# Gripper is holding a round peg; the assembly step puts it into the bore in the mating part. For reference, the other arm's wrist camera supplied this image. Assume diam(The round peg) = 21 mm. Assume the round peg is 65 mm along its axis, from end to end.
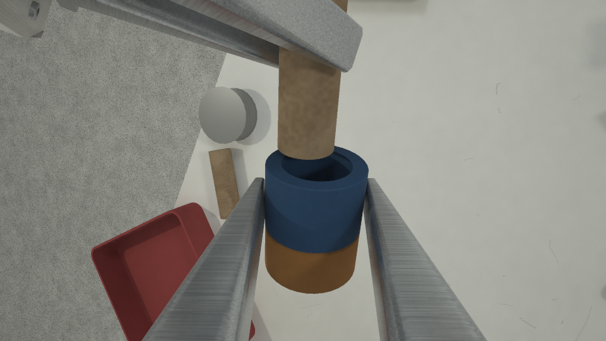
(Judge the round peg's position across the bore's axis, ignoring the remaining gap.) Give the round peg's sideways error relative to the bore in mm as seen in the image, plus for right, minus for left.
-4 mm
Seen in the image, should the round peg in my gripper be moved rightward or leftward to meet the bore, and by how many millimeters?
Rightward, 4 mm
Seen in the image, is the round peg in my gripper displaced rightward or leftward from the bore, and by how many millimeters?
Leftward, 4 mm
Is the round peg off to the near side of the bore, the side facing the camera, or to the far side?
far
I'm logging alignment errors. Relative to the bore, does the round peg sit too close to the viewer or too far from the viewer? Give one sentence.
It sits too far from the viewer.
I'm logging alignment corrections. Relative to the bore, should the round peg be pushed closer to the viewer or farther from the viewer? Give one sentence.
It should be pushed closer to the viewer.
